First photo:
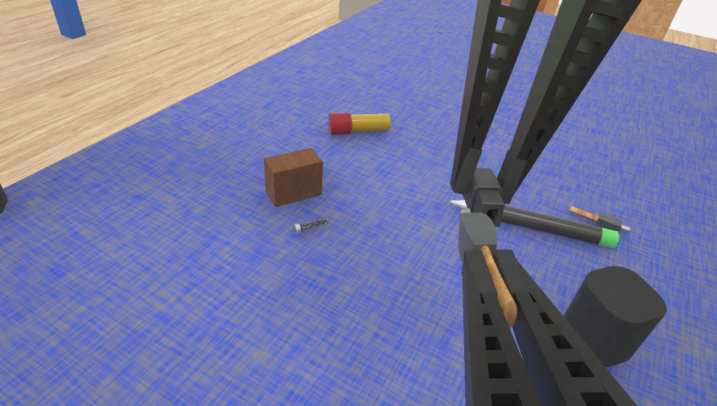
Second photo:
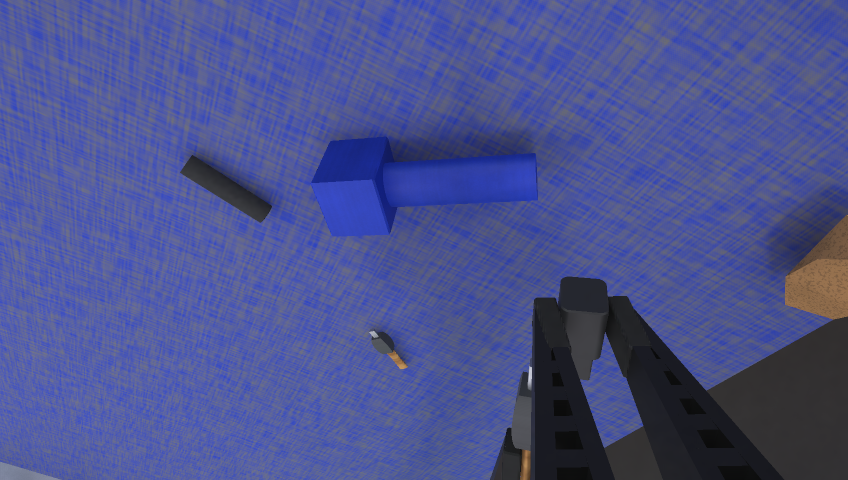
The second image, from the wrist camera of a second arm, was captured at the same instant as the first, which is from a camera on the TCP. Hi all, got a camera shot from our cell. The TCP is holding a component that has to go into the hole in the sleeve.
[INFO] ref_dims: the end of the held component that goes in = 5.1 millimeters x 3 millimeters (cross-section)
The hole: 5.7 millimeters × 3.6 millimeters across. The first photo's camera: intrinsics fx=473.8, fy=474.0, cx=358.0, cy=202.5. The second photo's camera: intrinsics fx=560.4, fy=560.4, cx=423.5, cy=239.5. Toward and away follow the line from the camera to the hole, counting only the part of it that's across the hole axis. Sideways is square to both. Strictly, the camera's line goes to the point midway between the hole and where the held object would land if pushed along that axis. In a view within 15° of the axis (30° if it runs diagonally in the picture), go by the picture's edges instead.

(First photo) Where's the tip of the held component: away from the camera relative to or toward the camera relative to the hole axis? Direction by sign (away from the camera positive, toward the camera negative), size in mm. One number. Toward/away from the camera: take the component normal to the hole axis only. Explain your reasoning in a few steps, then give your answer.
The first photo: tip at [464, 214], hole at [491, 215]
The second photo: tip at [535, 362], hole at [573, 365]
Let g be the gap along the axis, d the offset away from the first photo's camera, and s the offset to the right in the first photo
s ≈ -8.3 mm
In the first photo it looks -3.8 mm out along the axis: 0.58 g + 0.81 d + 0.03 s = -3.8
In the second photo it looks 1.3 mm out along the axis: 0.68 g - 0.69 d + 0.25 s = 1.3
Solving: g = 0.3 mm, d = -4.6 mm
Answer: -4.6
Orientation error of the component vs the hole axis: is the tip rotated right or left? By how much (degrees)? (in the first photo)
Left, 3°
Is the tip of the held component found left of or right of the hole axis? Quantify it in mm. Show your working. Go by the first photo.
Tip at [464, 214], hole at [491, 215]
Gap along the axis ≈ 0.4 mm
Pushed straight in, it lands at [464, 213]
Its miss has a component of 24.8 px left
Scale that way ≈ 2.98 px/mm
Offset = 24.8 / 2.98 = 8.3 mm
Answer: Left, 8.3 mm
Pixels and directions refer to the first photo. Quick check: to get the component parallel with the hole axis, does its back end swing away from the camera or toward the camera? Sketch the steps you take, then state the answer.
If it were straight, the component would be seen about 34° from end-on
It's seen about 29° from end-on
Its back end leans 34 - 29 = 5° toward the camera, so its tip points away from the camera
Answer: Away
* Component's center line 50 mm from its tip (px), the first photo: [505, 305]
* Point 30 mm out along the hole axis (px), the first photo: [516, 270]
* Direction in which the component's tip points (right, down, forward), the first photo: [0.00, -0.43, 0.90]
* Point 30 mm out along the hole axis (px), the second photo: [562, 436]
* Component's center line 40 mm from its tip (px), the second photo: [526, 465]
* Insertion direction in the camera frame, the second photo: [-0.05, -0.81, -0.58]
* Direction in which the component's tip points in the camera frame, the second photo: [-0.03, -0.87, -0.50]
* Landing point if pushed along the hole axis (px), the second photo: [535, 361]
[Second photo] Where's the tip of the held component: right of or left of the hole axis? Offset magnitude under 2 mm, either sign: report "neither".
Left
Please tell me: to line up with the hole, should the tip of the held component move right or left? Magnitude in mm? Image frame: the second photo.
Right, 9.4 mm
